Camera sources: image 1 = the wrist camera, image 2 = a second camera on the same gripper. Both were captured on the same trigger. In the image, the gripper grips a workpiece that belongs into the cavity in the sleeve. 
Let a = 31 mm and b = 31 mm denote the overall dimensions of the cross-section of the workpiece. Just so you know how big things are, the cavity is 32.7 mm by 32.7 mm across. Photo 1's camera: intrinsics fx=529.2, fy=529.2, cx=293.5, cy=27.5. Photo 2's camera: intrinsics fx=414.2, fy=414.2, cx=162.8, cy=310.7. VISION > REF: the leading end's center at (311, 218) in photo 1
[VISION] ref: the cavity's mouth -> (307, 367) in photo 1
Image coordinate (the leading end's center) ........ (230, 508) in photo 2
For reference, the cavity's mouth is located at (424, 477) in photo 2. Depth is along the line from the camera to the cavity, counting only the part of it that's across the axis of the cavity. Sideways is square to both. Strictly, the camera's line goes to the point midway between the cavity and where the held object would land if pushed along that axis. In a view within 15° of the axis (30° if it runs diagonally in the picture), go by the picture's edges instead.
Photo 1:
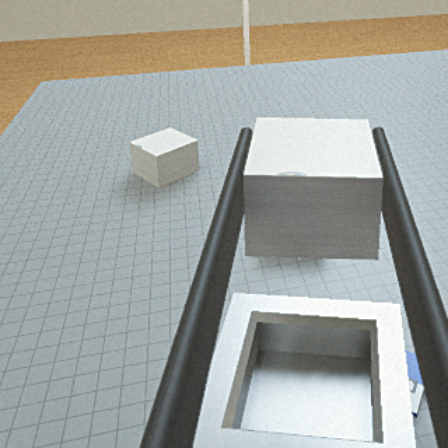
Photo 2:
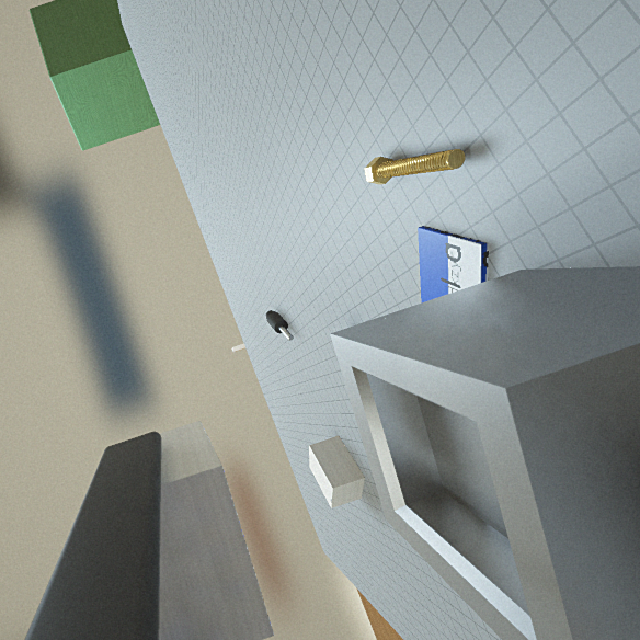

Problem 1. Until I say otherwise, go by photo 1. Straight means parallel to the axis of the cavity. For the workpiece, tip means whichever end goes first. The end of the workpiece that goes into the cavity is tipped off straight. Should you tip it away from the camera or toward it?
toward
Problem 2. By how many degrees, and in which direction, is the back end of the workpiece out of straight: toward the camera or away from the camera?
2°, toward the camera
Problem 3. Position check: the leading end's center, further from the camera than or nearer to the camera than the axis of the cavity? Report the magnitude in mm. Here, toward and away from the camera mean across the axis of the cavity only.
9.5 mm further
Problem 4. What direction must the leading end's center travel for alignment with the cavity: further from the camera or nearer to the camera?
nearer
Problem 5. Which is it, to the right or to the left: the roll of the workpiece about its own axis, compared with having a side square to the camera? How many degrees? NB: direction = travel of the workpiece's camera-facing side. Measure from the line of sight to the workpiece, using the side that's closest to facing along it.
1° right
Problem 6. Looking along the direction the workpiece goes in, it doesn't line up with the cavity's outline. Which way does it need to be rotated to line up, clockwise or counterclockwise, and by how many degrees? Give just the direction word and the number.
clockwise 5
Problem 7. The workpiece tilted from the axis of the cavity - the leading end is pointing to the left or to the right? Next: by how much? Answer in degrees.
1° left
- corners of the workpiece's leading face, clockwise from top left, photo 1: (257, 185), (364, 188), (378, 260), (244, 256)
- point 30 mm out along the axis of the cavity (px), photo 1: (306, 264)
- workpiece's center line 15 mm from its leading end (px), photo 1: (312, 166)
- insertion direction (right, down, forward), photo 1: [0.02, 0.98, 0.21]
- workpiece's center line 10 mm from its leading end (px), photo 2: (185, 523)
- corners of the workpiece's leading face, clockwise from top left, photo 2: (200, 420), (222, 465), (274, 635), (236, 539)
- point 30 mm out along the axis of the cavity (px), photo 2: (274, 527)
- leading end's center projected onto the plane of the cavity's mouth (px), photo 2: (394, 453)
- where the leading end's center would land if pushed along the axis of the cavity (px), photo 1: (312, 338)
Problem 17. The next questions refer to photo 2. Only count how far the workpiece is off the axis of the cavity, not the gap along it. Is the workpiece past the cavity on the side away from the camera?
Yes
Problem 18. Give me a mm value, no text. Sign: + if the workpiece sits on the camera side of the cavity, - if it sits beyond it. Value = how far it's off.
-7.8
